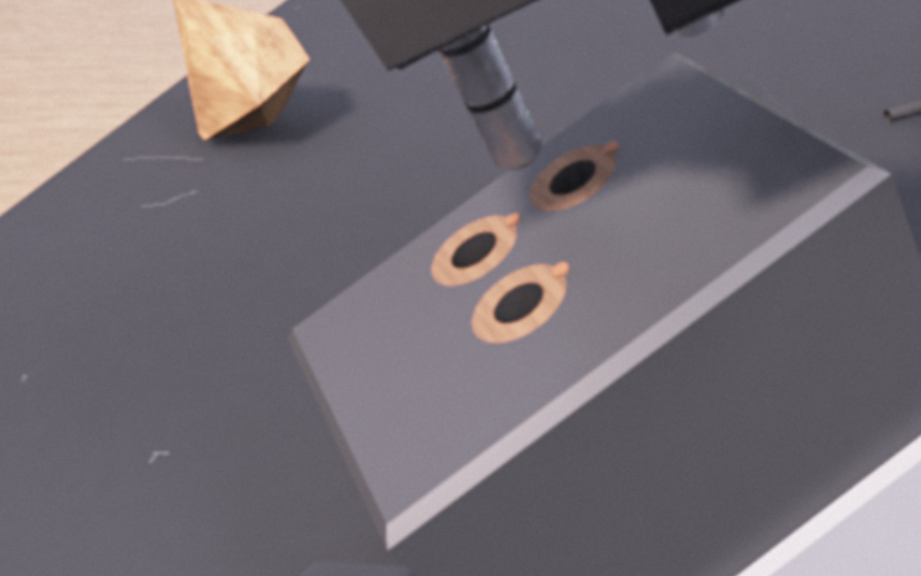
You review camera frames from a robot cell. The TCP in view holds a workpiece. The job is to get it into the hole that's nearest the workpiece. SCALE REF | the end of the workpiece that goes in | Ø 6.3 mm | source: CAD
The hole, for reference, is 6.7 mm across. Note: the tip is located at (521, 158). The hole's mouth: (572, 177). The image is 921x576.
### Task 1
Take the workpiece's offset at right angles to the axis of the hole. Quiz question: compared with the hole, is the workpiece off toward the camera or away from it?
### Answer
Toward it

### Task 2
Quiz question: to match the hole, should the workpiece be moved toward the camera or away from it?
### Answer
Away from it

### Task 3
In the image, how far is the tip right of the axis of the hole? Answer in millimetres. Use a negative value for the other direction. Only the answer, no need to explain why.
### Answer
-4.3

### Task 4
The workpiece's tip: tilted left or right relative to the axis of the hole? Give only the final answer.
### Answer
Left

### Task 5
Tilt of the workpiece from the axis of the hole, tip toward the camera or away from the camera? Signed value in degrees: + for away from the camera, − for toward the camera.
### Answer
2.2

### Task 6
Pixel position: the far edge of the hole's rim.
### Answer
(565, 166)

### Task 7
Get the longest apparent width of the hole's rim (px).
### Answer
53 px

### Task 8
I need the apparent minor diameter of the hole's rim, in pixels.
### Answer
27 px

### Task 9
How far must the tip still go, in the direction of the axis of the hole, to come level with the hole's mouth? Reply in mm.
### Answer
6.6 mm

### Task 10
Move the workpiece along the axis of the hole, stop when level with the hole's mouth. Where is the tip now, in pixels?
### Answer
(546, 199)
